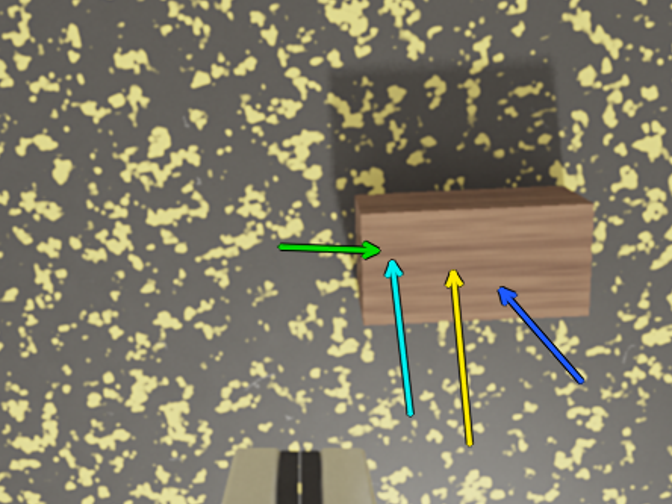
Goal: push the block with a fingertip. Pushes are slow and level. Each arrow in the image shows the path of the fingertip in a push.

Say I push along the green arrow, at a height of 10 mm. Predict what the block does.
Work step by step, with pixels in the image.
The push goes from (280, 246) to (376, 250).
In the image, it goes mostly right.
The center of mass is at (467, 253).
The push's line passes through the center of mass.
Pushing right, through the center of mass, slides it with almost no turn.
Answer: It slides along with almost no turn.
